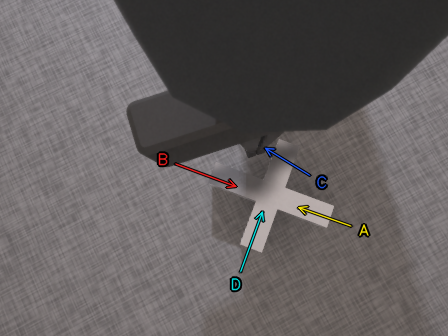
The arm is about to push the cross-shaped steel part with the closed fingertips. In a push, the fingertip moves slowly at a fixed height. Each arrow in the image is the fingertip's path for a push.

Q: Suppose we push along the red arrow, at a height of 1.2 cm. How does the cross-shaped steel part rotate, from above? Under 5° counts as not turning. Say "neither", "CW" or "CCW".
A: neither
